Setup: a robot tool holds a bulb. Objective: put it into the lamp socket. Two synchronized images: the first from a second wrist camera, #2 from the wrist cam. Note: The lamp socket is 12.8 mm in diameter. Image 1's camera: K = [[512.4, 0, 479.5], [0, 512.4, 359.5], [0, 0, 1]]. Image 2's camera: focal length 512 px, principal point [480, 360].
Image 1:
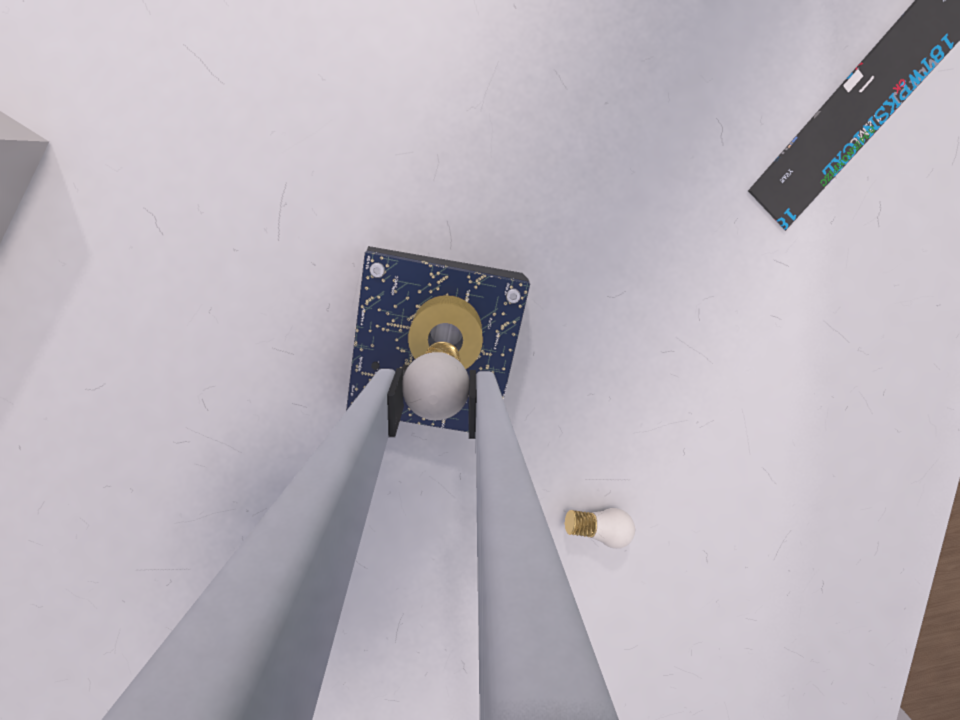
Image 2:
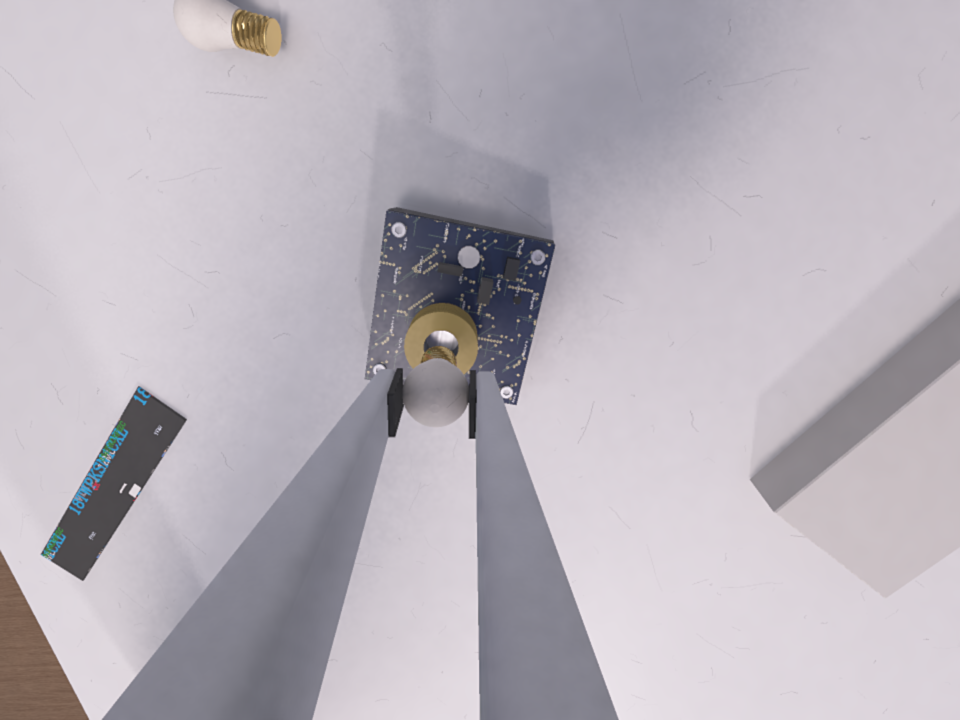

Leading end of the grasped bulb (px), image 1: [442, 358]
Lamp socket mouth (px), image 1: [445, 340]
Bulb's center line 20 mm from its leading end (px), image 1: [437, 380]
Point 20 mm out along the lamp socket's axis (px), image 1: [442, 359]
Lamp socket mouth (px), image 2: [441, 347]
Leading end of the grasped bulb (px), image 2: [438, 362]
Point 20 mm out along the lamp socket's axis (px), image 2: [437, 367]
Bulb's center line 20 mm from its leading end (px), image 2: [436, 387]
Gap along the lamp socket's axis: 16.8 mm
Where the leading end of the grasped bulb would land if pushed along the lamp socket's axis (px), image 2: [441, 345]
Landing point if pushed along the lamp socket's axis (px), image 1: [445, 342]

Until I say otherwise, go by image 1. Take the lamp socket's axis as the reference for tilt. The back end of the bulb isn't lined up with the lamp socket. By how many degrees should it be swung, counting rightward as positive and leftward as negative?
+2°

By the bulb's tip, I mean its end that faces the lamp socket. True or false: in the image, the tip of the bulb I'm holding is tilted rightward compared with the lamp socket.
True

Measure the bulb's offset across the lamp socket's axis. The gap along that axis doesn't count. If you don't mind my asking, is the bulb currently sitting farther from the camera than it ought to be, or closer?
farther
